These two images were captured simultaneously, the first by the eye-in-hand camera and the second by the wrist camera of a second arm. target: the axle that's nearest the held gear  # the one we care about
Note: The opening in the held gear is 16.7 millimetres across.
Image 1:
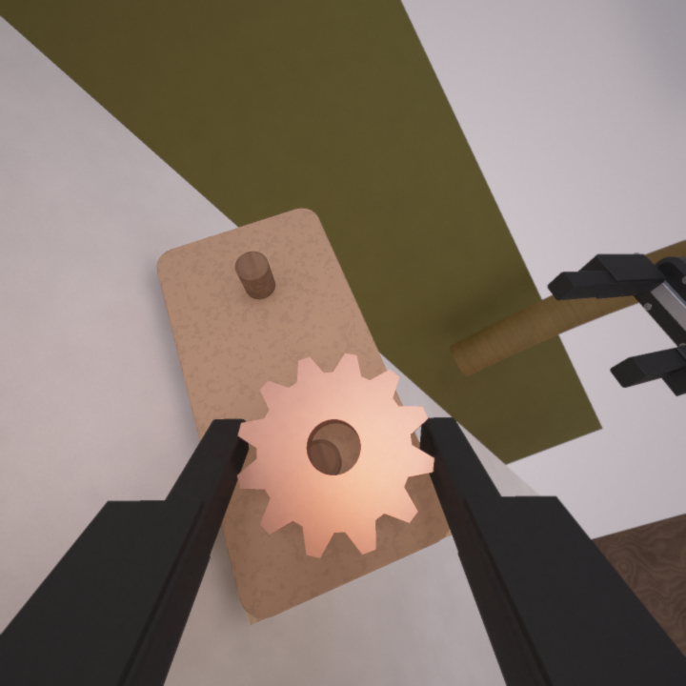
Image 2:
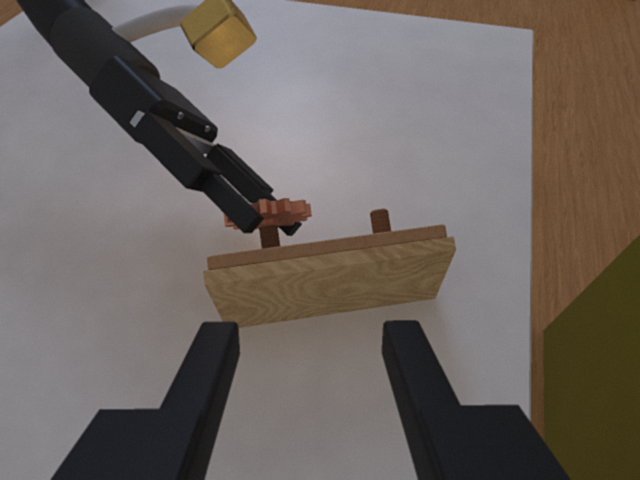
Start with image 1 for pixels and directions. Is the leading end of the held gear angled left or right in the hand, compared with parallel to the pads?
right

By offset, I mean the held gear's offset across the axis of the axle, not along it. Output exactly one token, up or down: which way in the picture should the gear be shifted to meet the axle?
down

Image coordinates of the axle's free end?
(320, 459)

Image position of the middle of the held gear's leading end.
(335, 449)

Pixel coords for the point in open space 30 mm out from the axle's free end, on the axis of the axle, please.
(312, 451)

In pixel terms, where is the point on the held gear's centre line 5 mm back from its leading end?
(334, 447)

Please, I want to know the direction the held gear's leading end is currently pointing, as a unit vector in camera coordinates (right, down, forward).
[0.06, 0.35, 0.93]

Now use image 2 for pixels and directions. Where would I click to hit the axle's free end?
(268, 224)

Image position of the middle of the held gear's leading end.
(268, 221)

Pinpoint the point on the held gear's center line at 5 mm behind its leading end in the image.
(267, 214)

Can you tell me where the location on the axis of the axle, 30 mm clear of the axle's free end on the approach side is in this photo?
(262, 183)

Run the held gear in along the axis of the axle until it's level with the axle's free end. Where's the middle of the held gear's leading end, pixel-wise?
(269, 223)

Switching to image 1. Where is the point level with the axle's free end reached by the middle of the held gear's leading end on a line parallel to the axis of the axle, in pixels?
(335, 449)

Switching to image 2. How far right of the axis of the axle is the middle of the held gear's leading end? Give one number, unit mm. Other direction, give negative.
1

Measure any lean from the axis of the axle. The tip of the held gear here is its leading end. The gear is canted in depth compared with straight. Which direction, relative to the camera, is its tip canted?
Toward the camera

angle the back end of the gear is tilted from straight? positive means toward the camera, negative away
-2°
